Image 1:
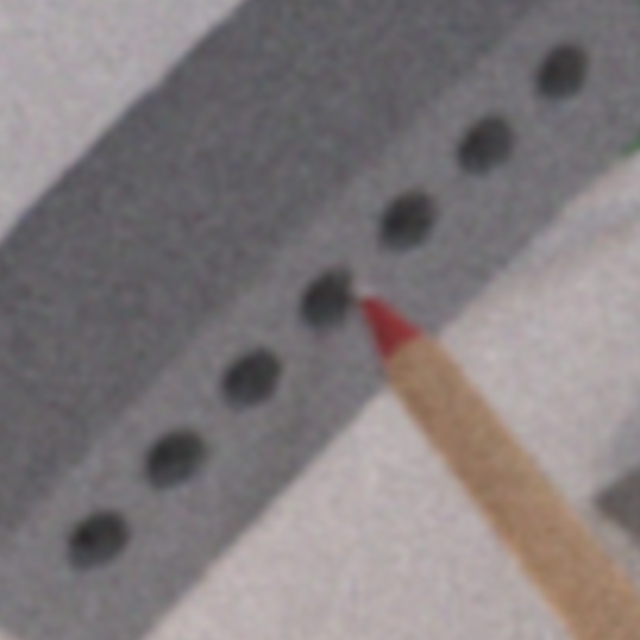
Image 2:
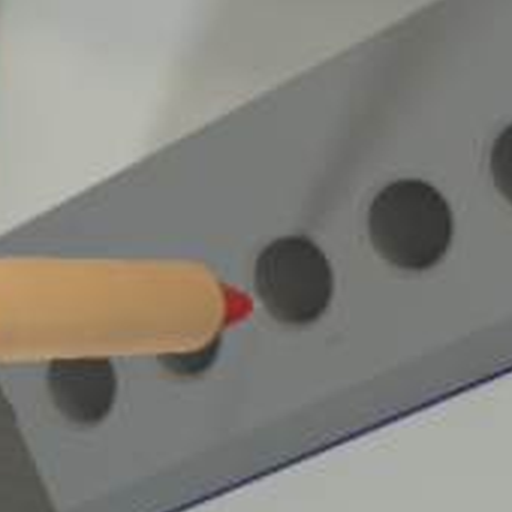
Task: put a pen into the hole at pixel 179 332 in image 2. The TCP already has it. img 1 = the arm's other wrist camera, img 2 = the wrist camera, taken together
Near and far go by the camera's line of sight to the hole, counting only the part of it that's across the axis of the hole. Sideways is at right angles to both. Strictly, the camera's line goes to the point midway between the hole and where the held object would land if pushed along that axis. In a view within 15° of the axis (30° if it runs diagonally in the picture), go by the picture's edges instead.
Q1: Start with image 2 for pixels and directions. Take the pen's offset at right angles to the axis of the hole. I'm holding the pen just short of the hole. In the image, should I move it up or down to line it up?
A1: down

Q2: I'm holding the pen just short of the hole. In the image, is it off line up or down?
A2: up

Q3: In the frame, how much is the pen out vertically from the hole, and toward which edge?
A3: 1.8 mm, toward the top edge

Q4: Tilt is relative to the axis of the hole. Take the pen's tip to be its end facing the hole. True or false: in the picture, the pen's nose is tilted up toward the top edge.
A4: False

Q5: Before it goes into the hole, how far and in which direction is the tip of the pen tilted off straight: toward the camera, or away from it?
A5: 9° away from the camera

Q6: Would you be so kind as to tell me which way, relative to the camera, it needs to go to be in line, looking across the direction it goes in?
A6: Away from the camera

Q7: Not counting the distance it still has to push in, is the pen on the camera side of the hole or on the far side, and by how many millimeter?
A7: On the camera side, 10.5 mm.
